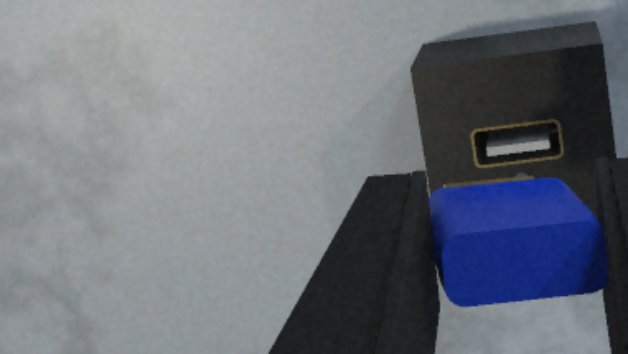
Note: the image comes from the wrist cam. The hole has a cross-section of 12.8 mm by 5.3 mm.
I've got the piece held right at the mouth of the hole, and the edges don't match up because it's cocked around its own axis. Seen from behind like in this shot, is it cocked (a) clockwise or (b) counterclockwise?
a
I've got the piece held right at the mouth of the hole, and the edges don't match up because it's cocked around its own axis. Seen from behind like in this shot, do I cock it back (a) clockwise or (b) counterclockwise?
b
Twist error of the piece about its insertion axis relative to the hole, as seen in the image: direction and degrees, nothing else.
clockwise 3°
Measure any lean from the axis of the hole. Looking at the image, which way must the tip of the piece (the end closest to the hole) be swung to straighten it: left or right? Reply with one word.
right
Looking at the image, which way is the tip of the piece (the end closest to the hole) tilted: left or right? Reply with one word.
left
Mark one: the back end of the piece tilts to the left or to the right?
right
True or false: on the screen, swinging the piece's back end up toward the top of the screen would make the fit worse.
True
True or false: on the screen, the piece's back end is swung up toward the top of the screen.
True
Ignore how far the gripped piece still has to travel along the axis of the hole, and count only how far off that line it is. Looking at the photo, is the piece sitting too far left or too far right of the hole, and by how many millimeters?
Too far left, 3.3 mm
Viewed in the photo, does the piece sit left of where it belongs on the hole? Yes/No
Yes
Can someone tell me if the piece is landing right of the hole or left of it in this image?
It's landing left of it.
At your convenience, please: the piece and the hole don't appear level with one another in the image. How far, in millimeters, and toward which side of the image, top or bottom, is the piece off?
Toward the bottom, 0.7 mm
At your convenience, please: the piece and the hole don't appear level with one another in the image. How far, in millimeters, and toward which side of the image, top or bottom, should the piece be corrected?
Toward the top, 0.7 mm
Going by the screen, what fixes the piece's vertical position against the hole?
Bring it higher
